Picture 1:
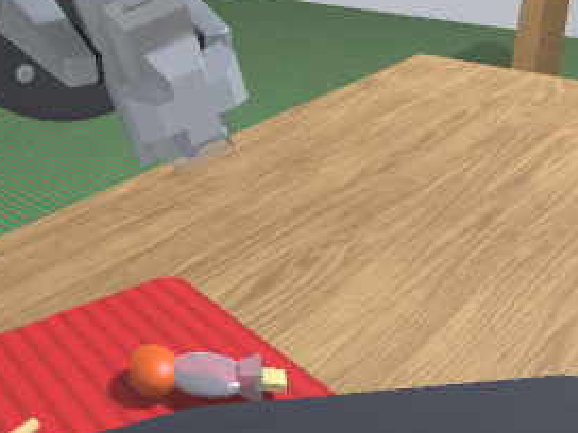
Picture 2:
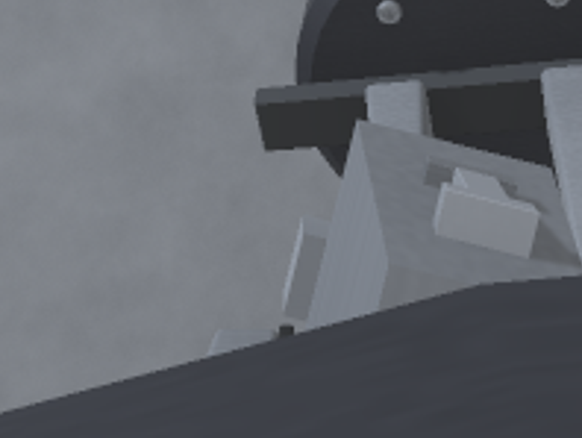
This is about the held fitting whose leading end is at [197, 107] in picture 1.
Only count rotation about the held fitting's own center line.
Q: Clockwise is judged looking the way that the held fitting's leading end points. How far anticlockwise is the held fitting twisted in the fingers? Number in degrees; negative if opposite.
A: -14

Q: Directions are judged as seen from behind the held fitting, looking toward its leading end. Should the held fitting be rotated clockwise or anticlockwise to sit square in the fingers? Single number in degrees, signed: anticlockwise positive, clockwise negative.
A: 14

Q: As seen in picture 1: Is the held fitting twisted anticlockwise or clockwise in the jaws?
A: Anticlockwise
